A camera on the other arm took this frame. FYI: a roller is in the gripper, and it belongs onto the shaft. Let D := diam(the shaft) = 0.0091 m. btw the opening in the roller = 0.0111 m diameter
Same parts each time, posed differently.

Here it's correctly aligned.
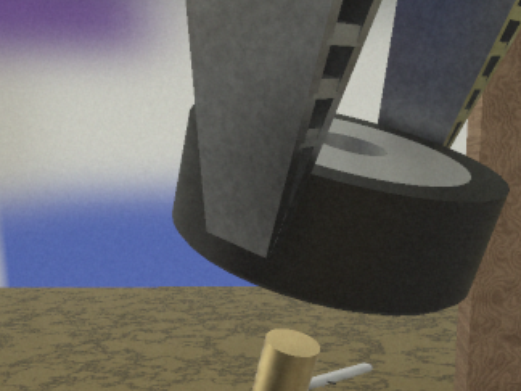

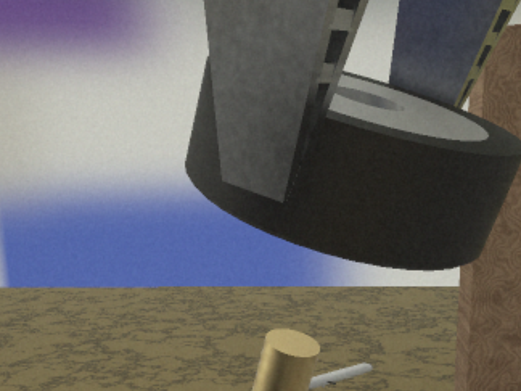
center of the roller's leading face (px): x=332, y=204

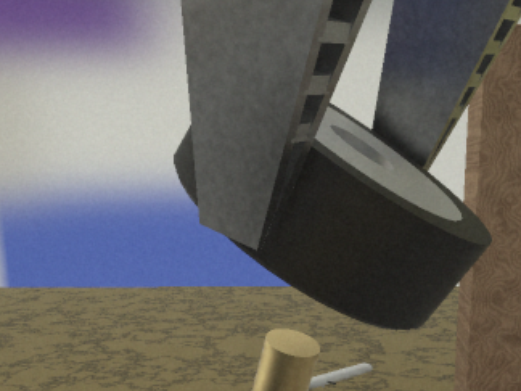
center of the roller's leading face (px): x=302, y=235

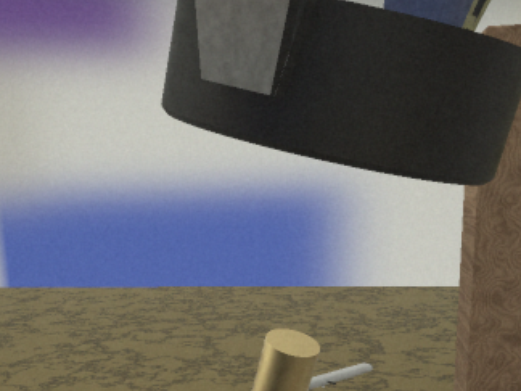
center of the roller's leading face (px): x=324, y=144

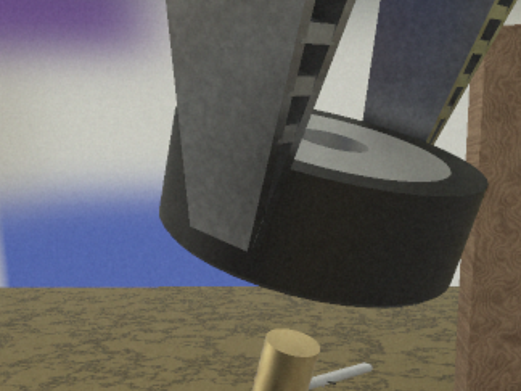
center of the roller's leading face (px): x=304, y=241

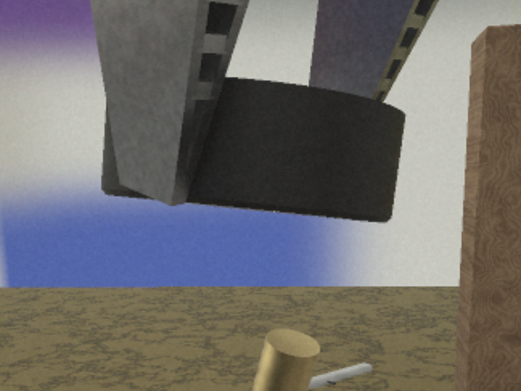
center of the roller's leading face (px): x=246, y=209

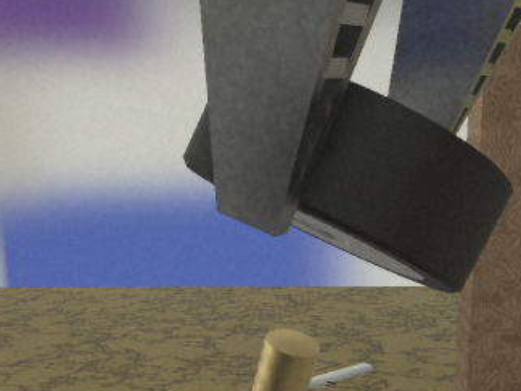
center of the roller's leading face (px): x=318, y=230

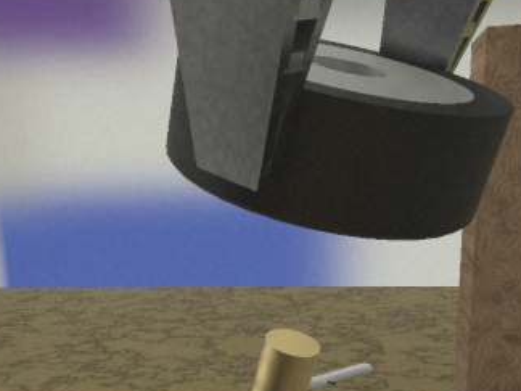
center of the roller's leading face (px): x=319, y=177
